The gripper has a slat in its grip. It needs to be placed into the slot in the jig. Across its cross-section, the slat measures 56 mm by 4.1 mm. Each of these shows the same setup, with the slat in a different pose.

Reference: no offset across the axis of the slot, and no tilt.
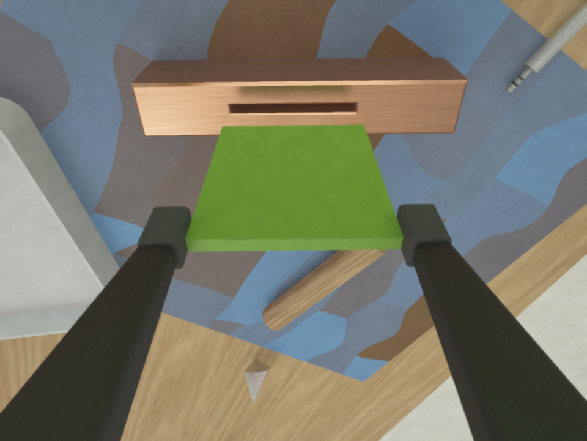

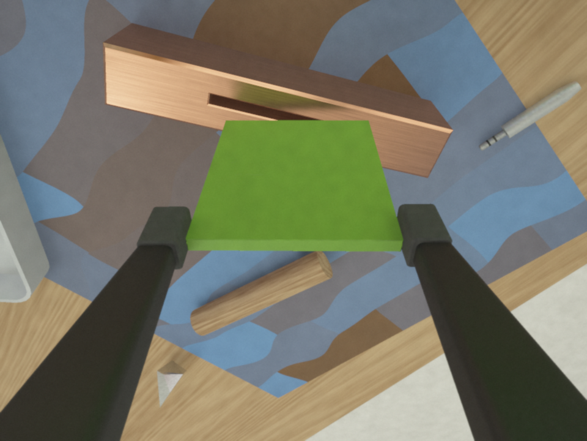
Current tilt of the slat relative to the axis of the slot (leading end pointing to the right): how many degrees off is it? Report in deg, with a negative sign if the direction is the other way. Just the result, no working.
1
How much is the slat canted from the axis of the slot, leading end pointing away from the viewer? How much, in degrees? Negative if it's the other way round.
-2
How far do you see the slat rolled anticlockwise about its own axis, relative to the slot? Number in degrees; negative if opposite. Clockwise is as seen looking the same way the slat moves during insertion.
15
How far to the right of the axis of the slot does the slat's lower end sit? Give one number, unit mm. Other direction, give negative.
8
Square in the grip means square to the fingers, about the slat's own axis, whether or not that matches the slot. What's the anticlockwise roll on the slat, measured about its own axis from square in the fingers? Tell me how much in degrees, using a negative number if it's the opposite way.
0
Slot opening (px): (276, 115)
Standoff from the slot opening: 10 mm

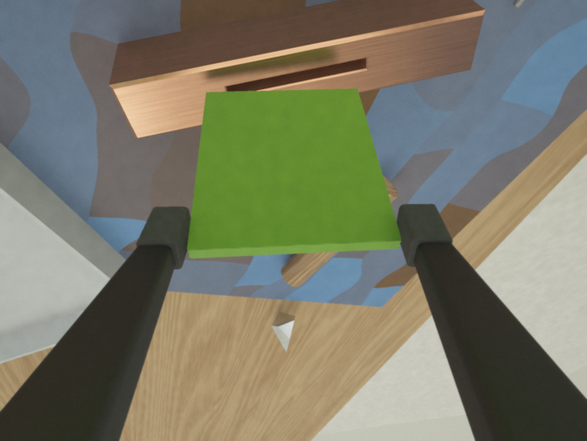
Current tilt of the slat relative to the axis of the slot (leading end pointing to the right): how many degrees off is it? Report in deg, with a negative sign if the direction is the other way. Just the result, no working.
8
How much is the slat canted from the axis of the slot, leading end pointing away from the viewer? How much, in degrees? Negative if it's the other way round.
-1
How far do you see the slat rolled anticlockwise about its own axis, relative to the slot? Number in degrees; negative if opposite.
-7
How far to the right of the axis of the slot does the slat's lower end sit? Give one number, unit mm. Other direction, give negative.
-8
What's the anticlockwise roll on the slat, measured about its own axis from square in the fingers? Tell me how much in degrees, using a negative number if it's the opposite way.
-1
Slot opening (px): (297, 78)
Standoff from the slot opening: 11 mm
